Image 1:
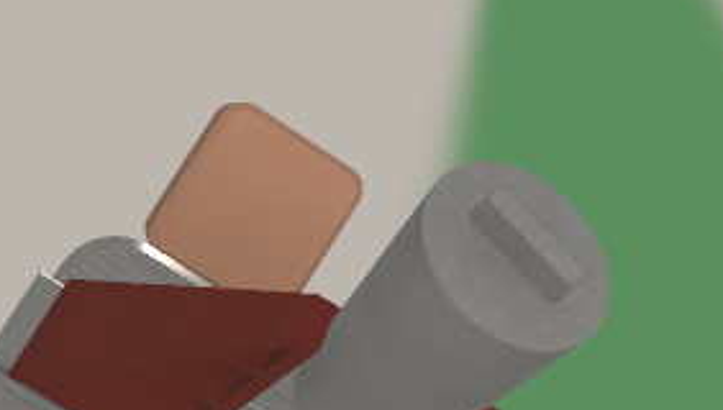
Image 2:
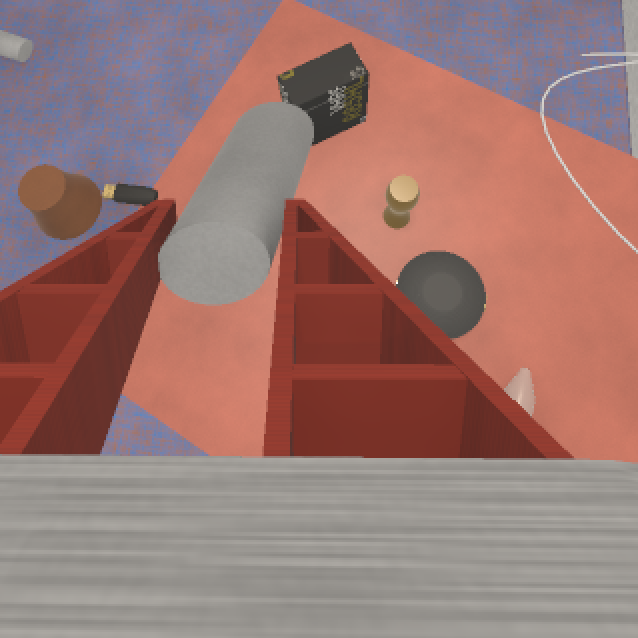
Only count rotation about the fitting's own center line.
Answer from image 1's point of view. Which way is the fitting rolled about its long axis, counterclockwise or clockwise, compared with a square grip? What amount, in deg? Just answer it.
18° clockwise
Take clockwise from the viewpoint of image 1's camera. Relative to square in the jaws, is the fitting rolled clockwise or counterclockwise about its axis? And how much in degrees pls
18° clockwise
